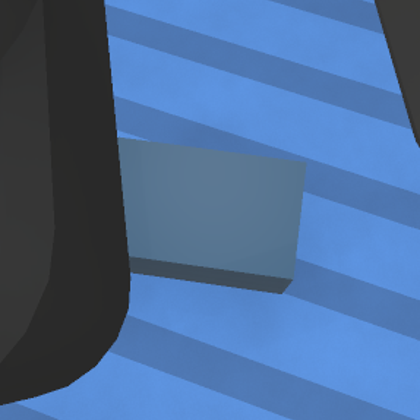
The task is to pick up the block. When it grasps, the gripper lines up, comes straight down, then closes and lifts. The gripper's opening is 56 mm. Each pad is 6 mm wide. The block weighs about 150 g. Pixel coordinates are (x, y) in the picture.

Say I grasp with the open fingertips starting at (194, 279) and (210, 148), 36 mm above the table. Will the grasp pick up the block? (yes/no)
yes
